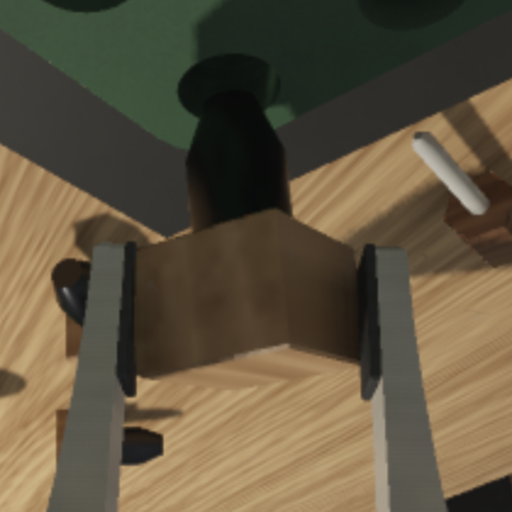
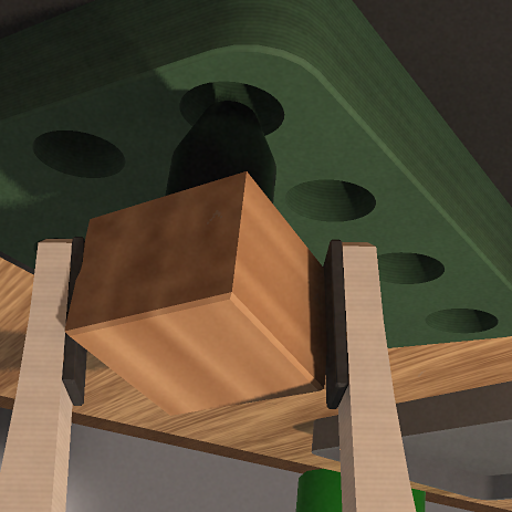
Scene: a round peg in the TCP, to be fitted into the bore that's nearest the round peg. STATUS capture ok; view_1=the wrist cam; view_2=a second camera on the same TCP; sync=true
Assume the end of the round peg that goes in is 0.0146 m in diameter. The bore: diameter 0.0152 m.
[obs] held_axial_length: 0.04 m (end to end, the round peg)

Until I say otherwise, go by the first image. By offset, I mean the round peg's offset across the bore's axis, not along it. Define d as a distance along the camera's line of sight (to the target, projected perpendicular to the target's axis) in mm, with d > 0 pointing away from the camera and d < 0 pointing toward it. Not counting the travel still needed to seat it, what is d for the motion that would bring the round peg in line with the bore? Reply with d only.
-0.7
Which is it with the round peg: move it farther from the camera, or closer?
Move it closer to the camera, 0.7 mm.
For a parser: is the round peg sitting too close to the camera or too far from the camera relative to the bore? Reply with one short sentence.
It is too far from the camera.
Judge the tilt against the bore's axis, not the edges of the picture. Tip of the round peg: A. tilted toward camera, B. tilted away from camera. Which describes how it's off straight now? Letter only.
A
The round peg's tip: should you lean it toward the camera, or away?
away
